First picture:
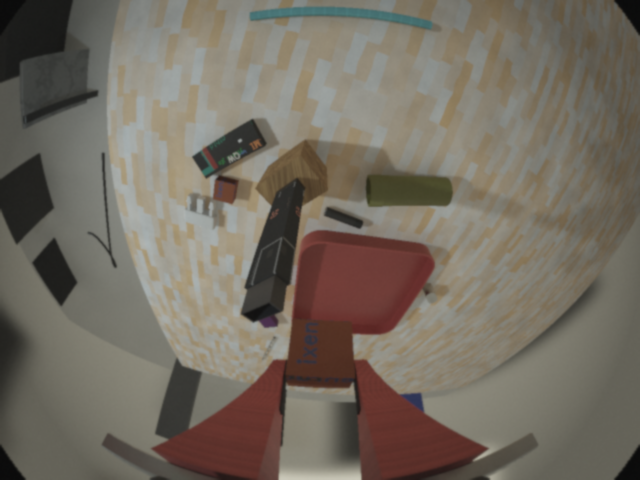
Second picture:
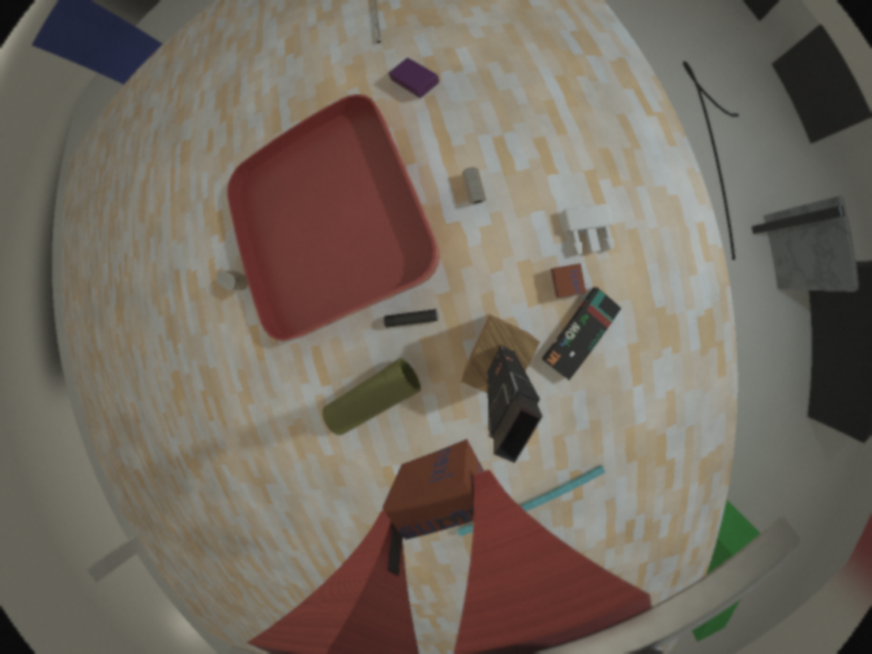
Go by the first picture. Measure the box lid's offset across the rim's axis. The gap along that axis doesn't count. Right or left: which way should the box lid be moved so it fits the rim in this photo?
left
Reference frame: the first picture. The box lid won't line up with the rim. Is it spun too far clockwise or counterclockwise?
It's spun 38° too far clockwise.
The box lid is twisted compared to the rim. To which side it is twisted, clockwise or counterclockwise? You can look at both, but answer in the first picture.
Clockwise
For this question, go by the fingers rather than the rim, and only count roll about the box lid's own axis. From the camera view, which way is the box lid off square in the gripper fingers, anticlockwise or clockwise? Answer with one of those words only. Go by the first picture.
clockwise
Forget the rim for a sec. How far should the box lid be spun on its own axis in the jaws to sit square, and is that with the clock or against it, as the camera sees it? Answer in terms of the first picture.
3 degrees against the clock
